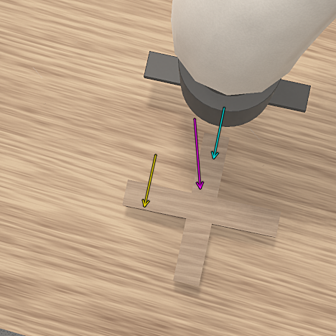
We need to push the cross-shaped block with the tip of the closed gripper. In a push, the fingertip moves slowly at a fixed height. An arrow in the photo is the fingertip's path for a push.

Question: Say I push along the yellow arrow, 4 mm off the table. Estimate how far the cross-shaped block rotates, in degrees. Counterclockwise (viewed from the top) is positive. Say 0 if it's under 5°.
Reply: 16
